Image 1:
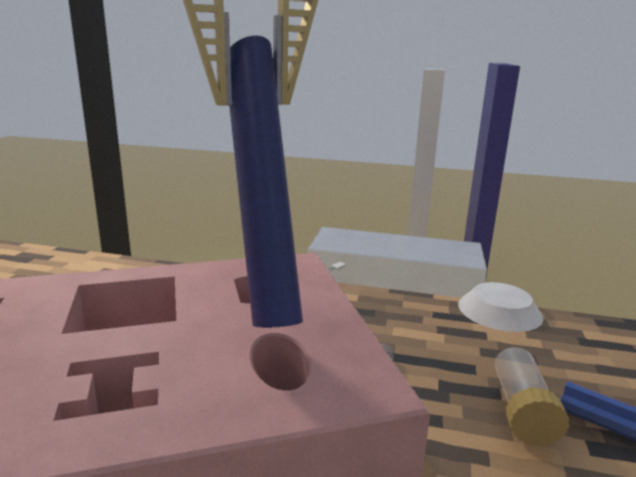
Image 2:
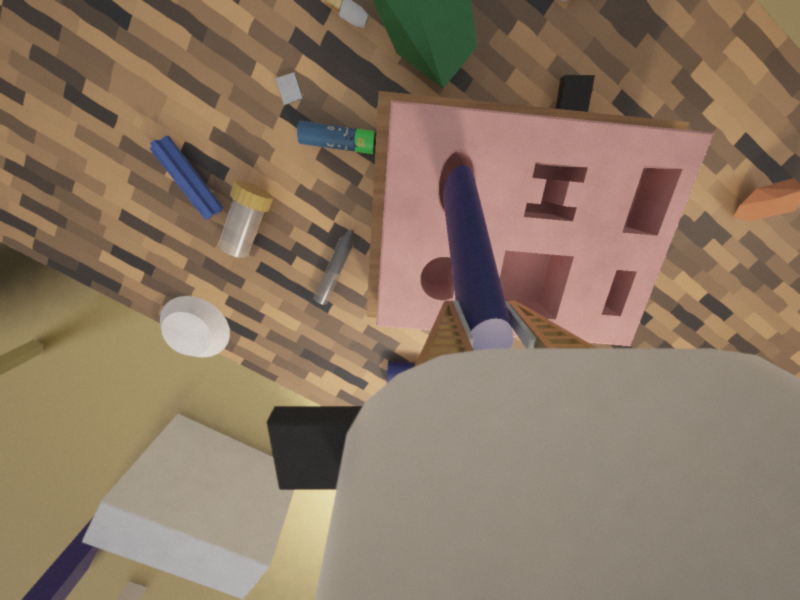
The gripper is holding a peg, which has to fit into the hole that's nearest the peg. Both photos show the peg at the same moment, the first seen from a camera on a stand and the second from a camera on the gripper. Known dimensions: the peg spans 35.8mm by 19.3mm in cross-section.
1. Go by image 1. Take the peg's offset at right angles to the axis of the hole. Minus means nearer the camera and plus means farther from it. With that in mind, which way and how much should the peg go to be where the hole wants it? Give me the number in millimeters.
-4.7 mm
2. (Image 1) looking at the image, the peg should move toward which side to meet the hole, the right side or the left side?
the right side
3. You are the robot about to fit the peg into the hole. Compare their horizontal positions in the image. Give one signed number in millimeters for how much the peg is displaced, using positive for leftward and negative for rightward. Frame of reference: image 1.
+1.2 mm
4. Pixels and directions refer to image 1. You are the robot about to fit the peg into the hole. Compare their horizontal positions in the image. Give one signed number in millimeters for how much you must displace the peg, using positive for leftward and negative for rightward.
-1.2 mm
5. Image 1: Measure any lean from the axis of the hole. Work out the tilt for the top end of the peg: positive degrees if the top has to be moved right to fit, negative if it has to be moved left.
+6°
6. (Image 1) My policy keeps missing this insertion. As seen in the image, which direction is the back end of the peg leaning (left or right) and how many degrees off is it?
Left, 6 degrees
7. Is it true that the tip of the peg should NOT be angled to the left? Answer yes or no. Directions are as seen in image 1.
no
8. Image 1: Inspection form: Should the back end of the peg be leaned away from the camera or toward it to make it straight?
The back end should be leaned 25° toward the camera.
